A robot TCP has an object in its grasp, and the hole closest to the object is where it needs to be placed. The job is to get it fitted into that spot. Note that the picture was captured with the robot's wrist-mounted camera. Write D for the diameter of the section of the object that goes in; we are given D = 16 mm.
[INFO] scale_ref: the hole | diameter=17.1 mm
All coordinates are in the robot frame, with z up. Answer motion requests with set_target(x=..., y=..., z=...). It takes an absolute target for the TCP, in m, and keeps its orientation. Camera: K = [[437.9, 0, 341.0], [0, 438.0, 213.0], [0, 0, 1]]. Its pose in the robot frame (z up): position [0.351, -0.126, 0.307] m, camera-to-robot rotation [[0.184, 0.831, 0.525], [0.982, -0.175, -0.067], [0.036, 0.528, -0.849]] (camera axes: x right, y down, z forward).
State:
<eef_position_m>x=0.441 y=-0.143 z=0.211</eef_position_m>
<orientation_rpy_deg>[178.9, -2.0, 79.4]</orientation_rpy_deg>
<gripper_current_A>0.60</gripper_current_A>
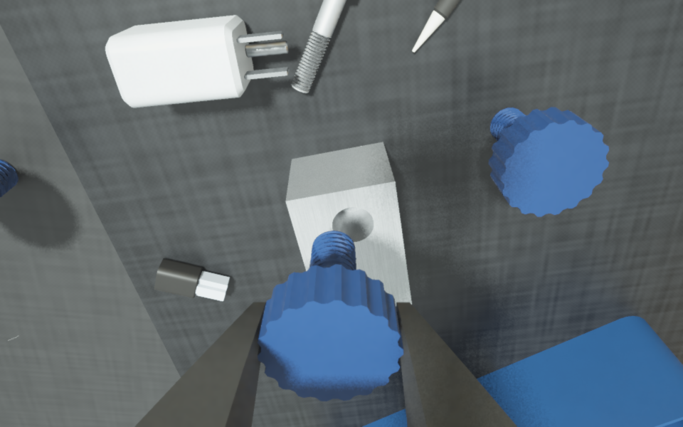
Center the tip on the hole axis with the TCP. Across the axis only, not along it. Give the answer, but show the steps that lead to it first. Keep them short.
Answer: Now at x=0.441 y=-0.143 z=0.211
Move by x=0.006 y=0.007 z=0.000
x: 0.441 + 0.006 = 0.447
y: -0.143 + 0.007 = -0.136
z: 0.211 + 0.000 = 0.211
So: set_target(x=0.447, y=-0.136, z=0.211)

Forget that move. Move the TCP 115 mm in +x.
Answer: set_target(x=0.556, y=-0.143, z=0.211)
